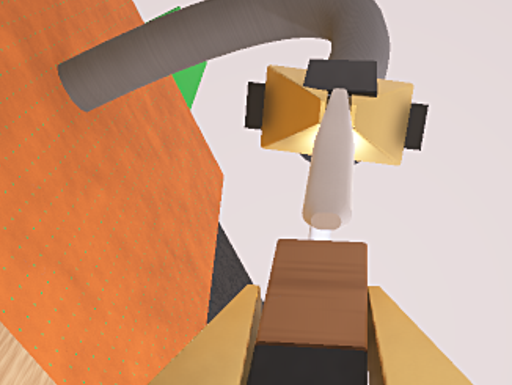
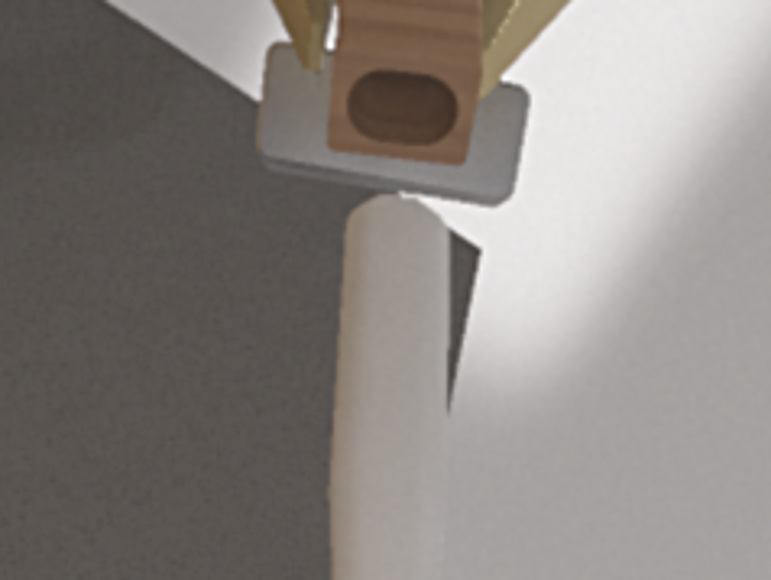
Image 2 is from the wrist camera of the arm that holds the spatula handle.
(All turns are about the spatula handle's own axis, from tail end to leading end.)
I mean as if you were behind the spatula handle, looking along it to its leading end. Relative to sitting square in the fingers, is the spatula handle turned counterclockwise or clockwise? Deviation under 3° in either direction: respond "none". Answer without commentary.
Clockwise

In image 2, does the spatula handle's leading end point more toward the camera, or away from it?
Away

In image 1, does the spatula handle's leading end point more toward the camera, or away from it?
Toward

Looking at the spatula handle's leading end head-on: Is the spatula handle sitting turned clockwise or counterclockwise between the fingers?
Counterclockwise
